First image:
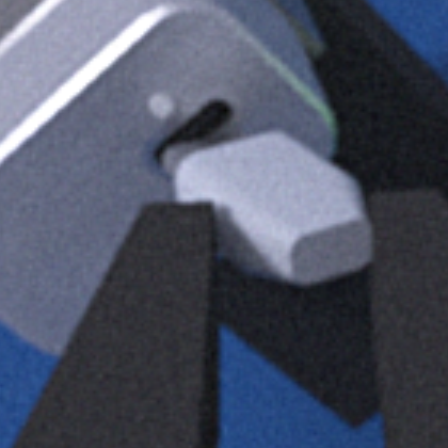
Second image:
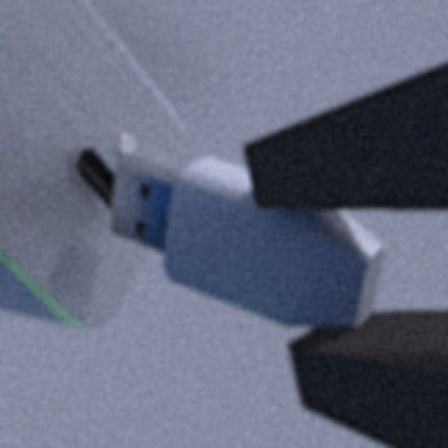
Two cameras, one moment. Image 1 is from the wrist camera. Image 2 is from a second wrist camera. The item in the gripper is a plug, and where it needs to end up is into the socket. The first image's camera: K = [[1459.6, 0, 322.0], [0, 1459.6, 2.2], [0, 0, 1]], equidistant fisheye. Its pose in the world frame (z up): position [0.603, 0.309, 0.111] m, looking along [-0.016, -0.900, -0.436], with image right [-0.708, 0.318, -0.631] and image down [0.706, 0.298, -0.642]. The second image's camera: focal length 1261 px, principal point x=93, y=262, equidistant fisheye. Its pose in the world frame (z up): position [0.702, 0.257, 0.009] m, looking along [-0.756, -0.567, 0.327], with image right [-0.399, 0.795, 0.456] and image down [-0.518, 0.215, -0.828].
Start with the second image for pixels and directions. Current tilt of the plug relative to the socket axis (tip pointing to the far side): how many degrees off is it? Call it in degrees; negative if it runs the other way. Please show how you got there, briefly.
If it were straight, the plug would be seen about 48° from end-on
It's seen about 63° from end-on
Its back end leans 63 - 48 = 15° to the far side, so its tip points to the near side
So: -15
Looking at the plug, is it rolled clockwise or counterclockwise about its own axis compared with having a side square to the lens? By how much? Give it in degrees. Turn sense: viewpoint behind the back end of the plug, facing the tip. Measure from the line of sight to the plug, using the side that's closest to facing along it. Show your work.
Across its tip, its midline runs from x=114, y=233 to x=123, y=152
Square to the camera, that would run from x=103, y=235 to x=134, y=151
So it's rolled about 29° counterclockwise
So: 29 degrees counterclockwise
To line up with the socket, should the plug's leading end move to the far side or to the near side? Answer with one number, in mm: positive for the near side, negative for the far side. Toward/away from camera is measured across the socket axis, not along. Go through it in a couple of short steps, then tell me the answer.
The second image: tip at x=119, y=193, socket at x=104, y=182
The first image: tip at x=204, y=151, socket at x=193, y=133
Let g be the gap along the axis, d the offset away from the second image's camera, and s the offset downward in the second image
s ≈ 0.8 mm
In the second image it looks 1.5 mm out along the axis: 0.73 g + 0.68 d = 1.5
In the first image it looks 1.8 mm out along the axis: 0.5 g - 0.76 d + 0.42 s = 1.8
Solving: g = 2.4 mm, d = -0.4 mm
So: -0.4
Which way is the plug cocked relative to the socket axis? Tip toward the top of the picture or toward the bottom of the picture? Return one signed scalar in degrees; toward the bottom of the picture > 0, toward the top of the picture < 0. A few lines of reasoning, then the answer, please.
Tip at x=119, y=193
20 mm back along its center line: x=316, y=267
If it were straight, that would be at x=301, y=217
The difference has a component of 48.6 px toward the bottom of the picture
At about 12.13 px/mm, that's 48.6 / 12.13 = 4.0 mm
Its back end leans asin(4.0 / 20) = 12° that way, so its tip points toward the top of the picture
So: -12
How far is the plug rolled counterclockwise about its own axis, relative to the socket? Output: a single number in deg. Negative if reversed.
-38
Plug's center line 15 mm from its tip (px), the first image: x=275, y=207
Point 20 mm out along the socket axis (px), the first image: x=225, y=255
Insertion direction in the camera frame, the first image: [-0.20, -0.41, 0.89]
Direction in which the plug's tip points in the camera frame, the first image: [-0.45, -0.21, 0.86]
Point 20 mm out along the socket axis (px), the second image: x=281, y=204
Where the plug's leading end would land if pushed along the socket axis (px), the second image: x=100, y=191
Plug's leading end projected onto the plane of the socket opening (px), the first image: x=201, y=138
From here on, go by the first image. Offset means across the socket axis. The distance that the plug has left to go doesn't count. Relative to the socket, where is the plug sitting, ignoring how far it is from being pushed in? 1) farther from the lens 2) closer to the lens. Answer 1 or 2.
1
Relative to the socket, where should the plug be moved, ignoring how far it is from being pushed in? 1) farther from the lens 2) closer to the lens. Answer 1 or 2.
2
